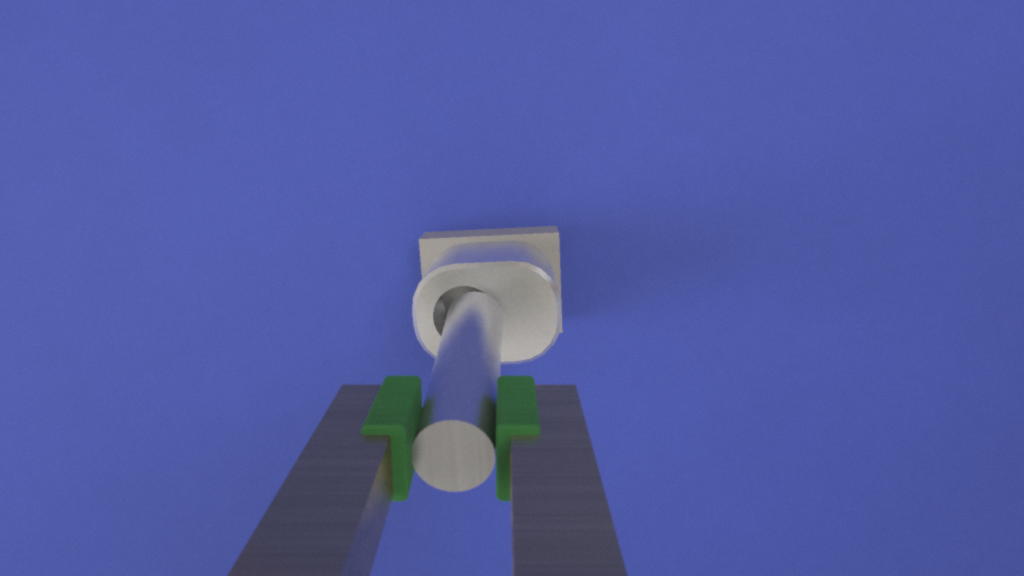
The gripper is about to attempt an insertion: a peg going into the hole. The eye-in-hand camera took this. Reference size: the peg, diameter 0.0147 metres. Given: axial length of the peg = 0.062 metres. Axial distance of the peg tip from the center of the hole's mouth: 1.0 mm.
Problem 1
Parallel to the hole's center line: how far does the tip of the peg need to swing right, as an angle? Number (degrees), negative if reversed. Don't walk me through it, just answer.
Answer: 2
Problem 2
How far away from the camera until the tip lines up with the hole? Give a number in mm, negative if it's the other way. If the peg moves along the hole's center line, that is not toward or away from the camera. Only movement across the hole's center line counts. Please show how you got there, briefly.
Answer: Tip at (475, 317), hole at (464, 316)
Gap along the axis ≈ 1.0 mm
Pushed straight in, it lands at (475, 316)
Its miss has a component of 2.7 px toward the camera
Scale that way ≈ 3.65 px/mm
Offset = 2.7 / 3.65 = 0.7 mm
Answer: 0.7
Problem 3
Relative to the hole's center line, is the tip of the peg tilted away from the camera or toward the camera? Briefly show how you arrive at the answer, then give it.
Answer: Tip at (475, 317)
50 mm back along its center line: (459, 418)
If it were straight, that would be at (458, 391)
The difference has a component of 27.2 px away from the camera
At about 4.88 px/mm, that's 27.2 / 4.88 = 5.6 mm
Its back end leans asin(5.6 / 50) = 6° that way, so its tip points toward the camera
Answer: toward
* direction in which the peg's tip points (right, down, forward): [0.02, -0.35, 0.94]
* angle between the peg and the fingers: 6 deg
